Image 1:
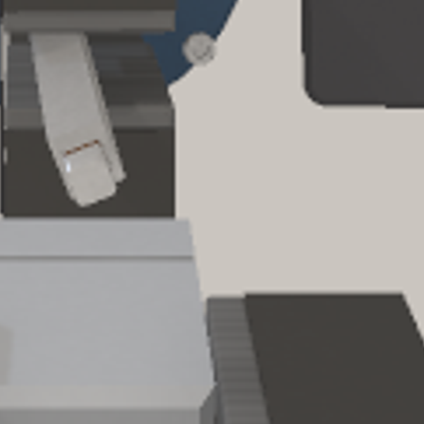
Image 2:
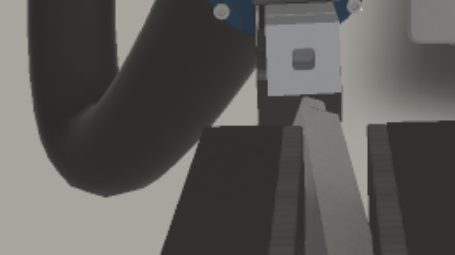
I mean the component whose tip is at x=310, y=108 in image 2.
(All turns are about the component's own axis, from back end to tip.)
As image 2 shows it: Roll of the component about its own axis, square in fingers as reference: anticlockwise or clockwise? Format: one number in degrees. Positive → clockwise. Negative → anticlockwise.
21
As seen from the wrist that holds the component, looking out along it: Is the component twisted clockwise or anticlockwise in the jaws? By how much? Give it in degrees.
clockwise, 21 degrees
